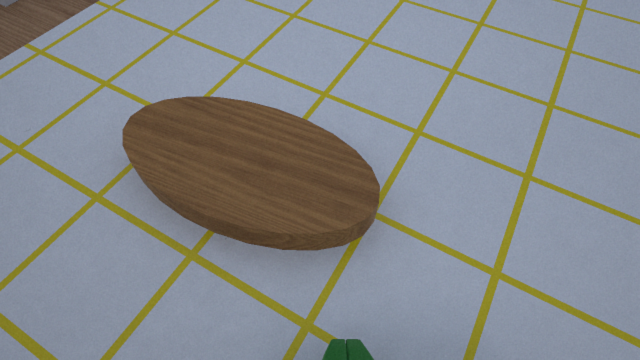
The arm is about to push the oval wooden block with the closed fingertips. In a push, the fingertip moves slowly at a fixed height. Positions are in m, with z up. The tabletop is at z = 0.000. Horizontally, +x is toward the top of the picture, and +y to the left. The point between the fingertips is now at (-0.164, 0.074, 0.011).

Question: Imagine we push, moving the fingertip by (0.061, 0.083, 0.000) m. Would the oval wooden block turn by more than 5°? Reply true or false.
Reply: false

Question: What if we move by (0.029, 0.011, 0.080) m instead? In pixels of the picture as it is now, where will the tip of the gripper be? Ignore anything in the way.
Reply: (312, 119)

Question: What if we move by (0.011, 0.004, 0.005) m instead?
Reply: (334, 307)
